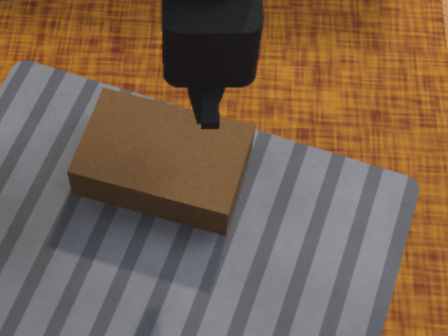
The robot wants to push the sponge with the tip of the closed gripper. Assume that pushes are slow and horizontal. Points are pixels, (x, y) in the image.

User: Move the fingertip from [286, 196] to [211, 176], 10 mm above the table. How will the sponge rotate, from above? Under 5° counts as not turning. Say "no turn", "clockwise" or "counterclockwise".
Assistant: no turn
